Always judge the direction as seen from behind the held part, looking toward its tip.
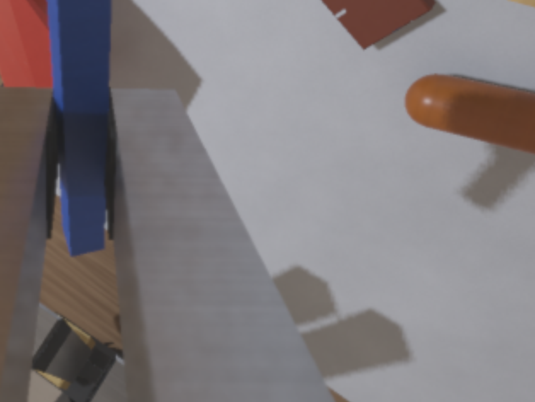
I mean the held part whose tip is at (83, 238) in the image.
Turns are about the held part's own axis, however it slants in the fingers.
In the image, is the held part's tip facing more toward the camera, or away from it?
Away
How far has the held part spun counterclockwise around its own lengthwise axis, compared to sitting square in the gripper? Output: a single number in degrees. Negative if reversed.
+15
